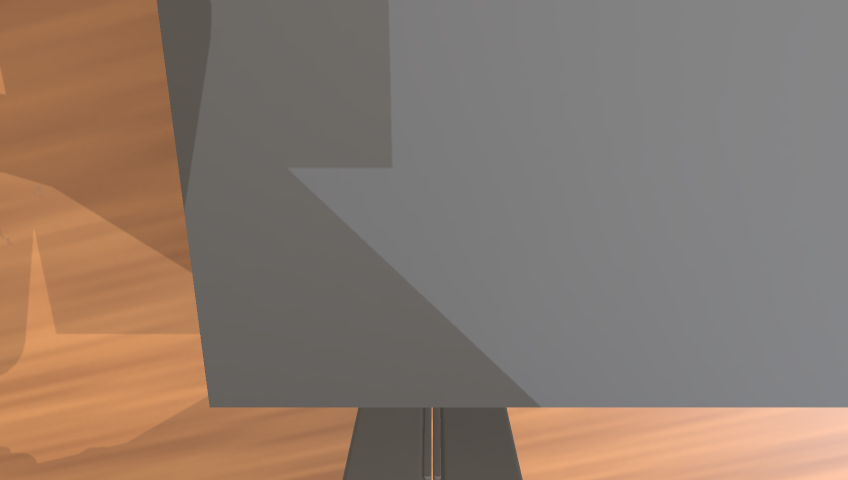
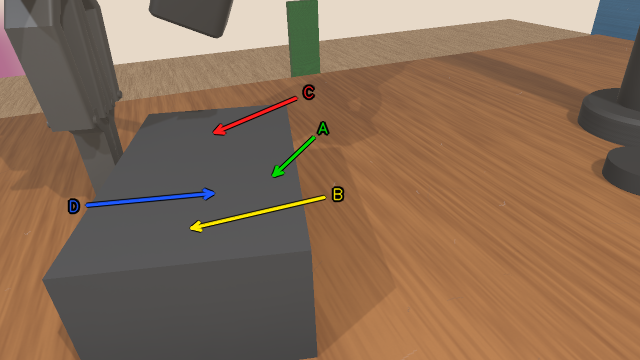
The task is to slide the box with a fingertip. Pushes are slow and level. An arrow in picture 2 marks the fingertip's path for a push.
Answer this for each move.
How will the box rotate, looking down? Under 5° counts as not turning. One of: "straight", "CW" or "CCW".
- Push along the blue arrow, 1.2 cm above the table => CW
